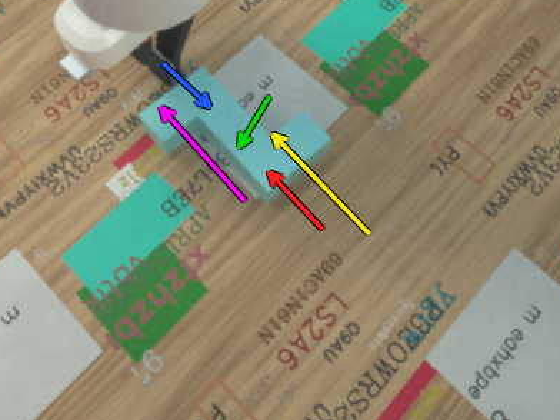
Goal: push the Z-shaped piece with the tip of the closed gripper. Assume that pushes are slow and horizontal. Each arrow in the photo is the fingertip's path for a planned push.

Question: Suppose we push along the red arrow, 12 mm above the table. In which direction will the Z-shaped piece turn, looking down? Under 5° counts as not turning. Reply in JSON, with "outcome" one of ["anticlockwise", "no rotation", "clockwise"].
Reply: {"outcome": "no rotation"}
